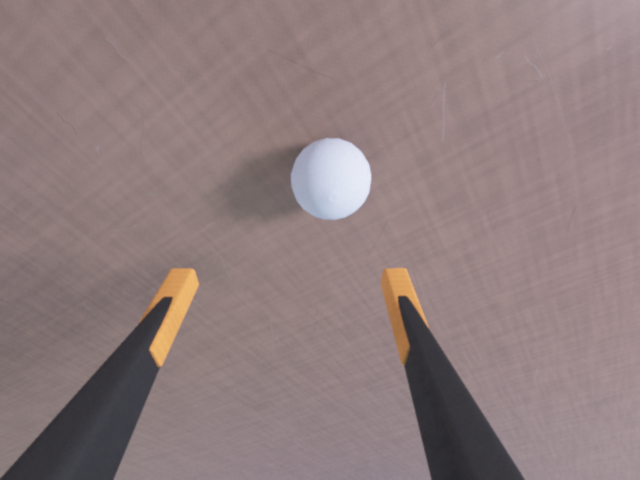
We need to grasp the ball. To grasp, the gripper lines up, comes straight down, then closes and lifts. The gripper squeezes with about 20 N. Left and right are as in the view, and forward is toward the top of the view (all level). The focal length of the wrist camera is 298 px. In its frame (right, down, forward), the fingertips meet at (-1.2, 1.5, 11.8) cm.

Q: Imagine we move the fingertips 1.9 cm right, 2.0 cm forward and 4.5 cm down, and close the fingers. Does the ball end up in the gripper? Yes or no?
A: Yes

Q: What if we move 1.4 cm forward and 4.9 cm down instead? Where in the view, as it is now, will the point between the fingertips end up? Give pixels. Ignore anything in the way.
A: (294, 190)

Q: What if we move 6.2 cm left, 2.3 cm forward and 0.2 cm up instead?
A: (105, 230)

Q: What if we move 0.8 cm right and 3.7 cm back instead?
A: (312, 335)

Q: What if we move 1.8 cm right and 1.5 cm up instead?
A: (336, 304)

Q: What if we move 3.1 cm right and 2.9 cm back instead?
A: (361, 323)

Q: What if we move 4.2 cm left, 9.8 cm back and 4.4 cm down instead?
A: (242, 338)

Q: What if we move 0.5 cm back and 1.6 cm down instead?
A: (292, 260)

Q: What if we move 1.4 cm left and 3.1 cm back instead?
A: (263, 327)
